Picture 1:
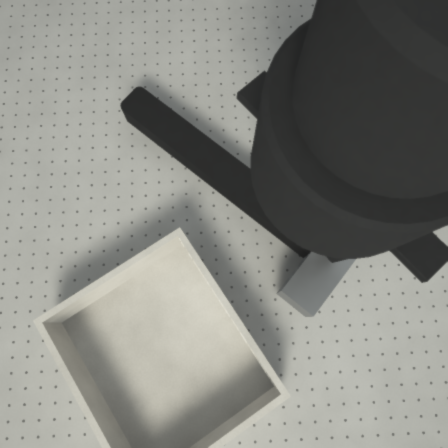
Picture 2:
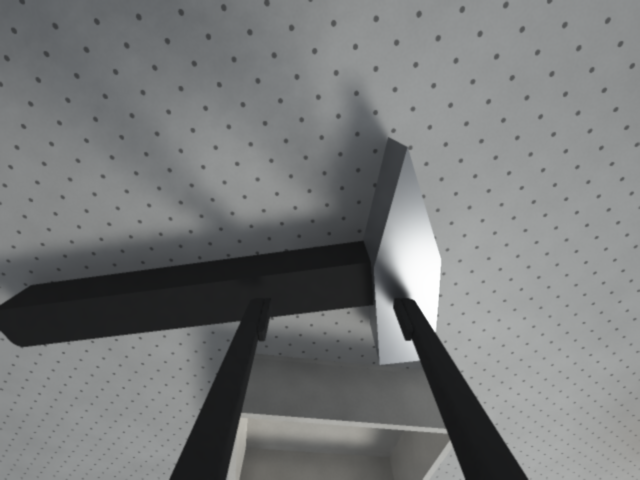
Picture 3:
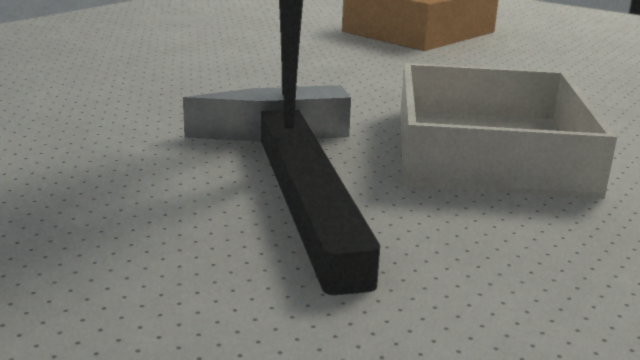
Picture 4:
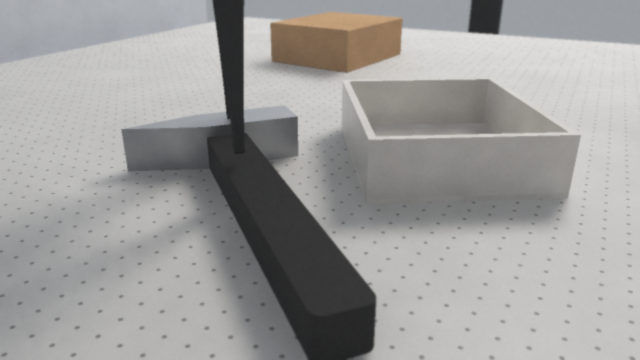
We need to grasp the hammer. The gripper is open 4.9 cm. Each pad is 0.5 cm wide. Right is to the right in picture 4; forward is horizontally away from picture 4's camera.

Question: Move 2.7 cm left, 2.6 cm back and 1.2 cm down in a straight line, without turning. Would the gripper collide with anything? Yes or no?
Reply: Yes
